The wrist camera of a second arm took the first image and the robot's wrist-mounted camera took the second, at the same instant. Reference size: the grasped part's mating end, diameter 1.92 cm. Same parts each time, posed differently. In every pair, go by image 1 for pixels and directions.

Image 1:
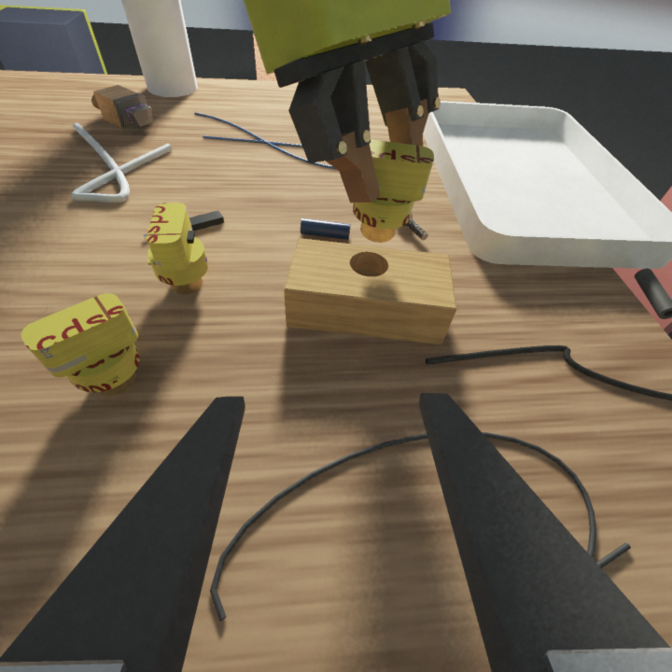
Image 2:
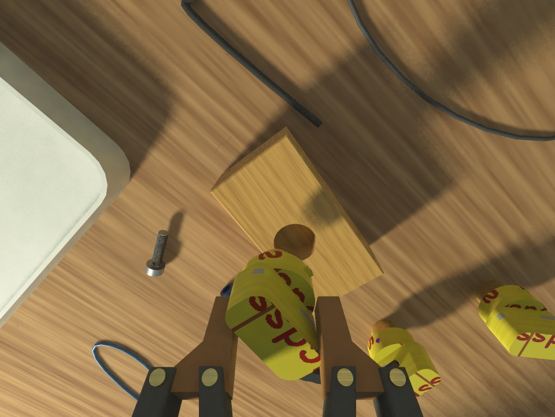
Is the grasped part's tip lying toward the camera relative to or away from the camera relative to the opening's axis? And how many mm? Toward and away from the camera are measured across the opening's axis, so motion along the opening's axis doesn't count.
away, 10.0 mm

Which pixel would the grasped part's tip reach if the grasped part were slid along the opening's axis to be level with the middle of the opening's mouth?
(373, 253)

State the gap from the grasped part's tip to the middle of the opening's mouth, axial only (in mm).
14.5 mm

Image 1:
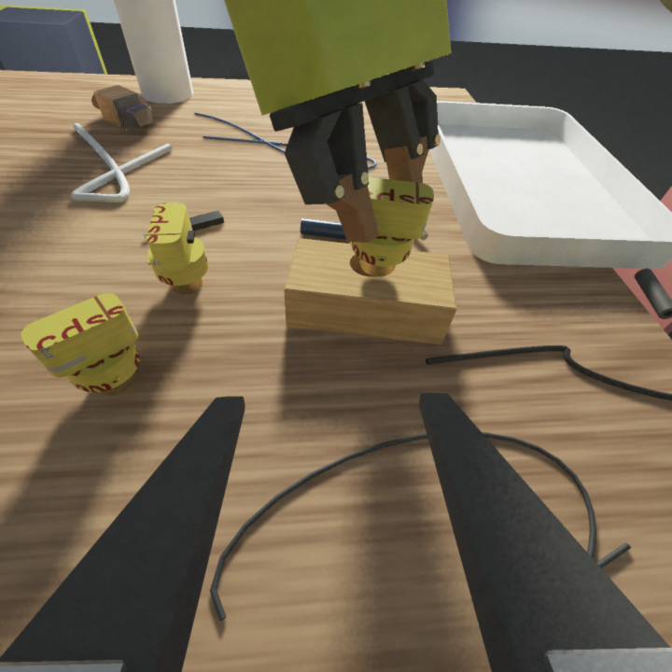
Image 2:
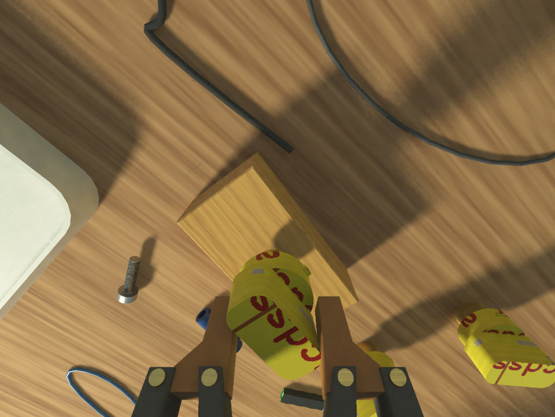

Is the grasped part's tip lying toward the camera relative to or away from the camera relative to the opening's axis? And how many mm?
toward, 6.5 mm

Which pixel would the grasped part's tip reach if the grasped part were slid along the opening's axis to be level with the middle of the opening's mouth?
(376, 272)

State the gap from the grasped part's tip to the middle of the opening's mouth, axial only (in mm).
5.5 mm

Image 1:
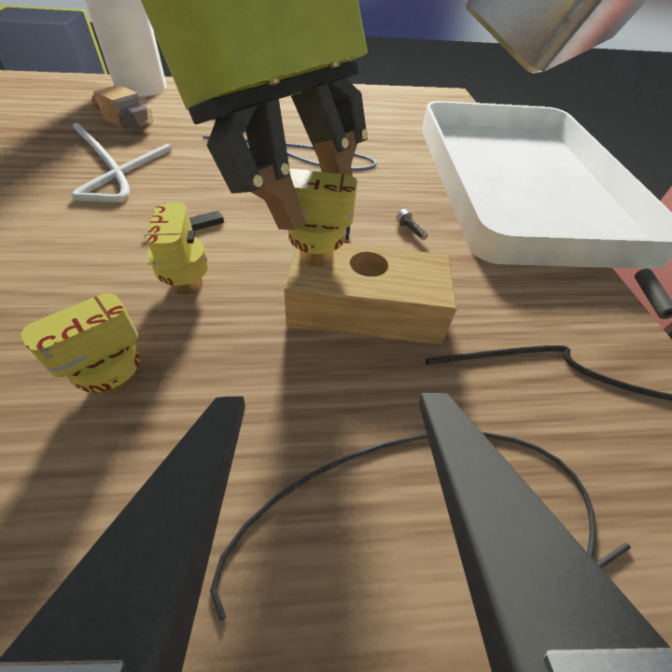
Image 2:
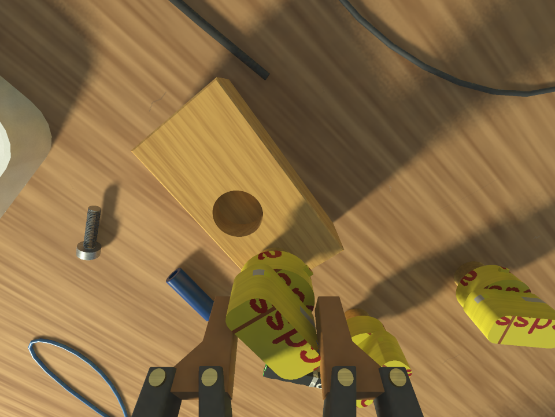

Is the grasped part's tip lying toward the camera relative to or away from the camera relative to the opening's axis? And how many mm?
away, 2.9 mm

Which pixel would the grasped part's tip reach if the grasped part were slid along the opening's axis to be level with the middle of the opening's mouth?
(316, 255)

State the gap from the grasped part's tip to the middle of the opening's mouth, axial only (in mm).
0.2 mm
